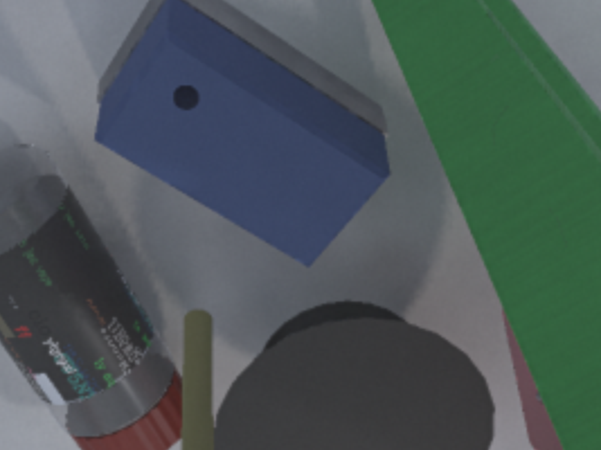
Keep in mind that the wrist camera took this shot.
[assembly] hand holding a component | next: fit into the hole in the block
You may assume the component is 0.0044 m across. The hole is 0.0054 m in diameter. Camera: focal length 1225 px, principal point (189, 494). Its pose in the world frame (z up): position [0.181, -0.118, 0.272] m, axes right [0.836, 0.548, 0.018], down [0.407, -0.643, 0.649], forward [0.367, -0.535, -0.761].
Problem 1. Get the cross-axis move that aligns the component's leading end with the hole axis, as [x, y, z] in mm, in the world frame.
[-0.8, -7.2, -0.7]
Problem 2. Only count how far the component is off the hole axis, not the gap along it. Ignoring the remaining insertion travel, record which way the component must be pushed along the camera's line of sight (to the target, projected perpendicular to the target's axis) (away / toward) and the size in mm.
Away, 5.9 mm
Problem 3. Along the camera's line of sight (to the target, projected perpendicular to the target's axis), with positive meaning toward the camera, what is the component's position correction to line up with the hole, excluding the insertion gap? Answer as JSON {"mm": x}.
{"mm": -5.9}
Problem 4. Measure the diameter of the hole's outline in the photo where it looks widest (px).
27
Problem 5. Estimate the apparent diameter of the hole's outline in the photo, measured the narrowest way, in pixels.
25
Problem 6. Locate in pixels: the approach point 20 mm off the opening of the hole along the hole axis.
(182, 147)
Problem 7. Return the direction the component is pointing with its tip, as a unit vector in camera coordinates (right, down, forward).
[0.01, -0.74, 0.67]
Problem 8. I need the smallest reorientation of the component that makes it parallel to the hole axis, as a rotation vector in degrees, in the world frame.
[-2, -3, 0]
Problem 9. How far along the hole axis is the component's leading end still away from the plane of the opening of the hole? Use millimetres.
81.4 mm
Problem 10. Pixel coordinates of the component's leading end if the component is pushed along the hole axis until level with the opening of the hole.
(209, 71)
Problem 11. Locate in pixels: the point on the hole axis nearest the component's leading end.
(167, 346)
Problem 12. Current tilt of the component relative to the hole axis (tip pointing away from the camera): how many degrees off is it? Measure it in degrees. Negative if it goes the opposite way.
-3
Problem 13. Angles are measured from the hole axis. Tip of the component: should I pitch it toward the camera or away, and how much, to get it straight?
Away, 3°
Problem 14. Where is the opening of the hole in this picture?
(186, 97)
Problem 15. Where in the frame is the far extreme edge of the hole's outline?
(185, 110)
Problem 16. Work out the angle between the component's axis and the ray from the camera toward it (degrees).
40
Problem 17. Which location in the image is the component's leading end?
(198, 318)
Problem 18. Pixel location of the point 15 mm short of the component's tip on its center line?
(197, 385)
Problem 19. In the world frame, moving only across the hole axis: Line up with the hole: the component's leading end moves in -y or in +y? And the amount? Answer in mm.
7.2 mm -y
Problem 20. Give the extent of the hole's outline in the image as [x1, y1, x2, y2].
[172, 84, 199, 110]
